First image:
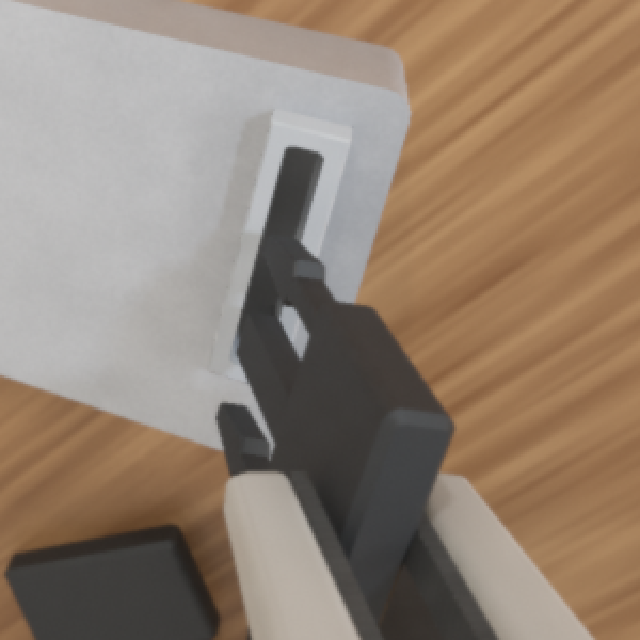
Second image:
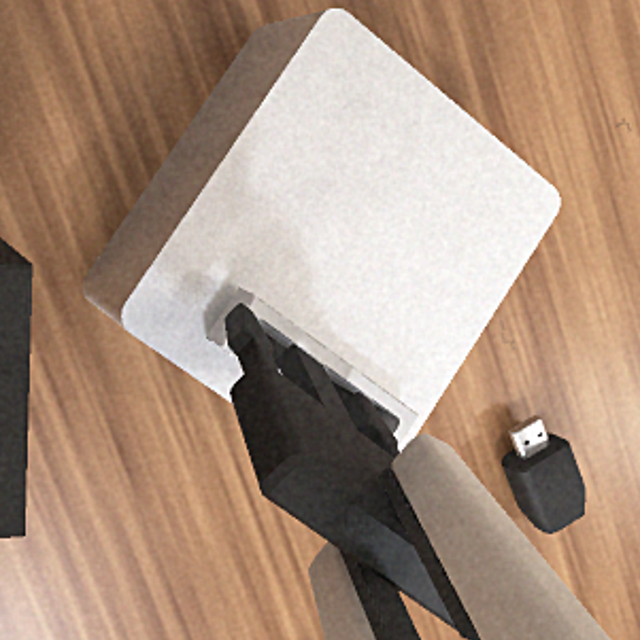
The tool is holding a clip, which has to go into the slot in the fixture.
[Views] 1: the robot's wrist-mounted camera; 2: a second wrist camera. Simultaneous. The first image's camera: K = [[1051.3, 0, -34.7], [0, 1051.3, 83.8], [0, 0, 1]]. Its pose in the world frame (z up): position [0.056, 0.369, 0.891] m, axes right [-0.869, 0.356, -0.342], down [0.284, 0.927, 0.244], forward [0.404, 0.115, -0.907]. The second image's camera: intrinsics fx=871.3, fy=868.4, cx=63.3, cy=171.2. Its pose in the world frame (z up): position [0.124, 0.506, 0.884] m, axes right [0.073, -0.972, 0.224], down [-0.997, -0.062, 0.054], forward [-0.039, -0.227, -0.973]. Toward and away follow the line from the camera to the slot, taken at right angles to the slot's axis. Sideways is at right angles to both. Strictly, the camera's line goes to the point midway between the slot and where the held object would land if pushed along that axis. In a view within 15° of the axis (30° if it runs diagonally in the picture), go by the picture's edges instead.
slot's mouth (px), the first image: [274, 262]
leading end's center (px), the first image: [255, 332]
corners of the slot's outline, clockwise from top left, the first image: [285, 143], [326, 154], [264, 374], [227, 362]
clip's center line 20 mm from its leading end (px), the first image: [298, 423]
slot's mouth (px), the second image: [323, 382]
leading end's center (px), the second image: [298, 361]
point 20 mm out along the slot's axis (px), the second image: [391, 420]
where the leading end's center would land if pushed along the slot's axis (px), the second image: [285, 354]
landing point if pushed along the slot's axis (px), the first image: [258, 318]

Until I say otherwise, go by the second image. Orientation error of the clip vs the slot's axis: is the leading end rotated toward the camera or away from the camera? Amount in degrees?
3° away

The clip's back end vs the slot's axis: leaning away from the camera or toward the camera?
toward

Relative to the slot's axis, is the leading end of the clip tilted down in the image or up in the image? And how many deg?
20° up

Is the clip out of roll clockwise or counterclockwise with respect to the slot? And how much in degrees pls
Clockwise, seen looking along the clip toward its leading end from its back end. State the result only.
1° clockwise

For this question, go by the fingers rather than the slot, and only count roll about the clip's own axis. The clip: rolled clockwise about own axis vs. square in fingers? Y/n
yes

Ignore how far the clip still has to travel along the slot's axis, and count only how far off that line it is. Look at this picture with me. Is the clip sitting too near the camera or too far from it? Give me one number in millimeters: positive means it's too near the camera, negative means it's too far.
+9 mm

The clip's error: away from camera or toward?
Toward the camera.

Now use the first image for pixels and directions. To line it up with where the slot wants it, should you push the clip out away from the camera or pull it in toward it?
Pull in

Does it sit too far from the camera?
Yes.

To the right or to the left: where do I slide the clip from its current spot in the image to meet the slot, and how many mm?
To the right, 1 mm

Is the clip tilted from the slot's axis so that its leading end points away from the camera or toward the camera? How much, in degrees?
2° toward

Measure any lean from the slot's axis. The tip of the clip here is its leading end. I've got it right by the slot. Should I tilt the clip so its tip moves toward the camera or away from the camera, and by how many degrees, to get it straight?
Tip away from the camera, 2°
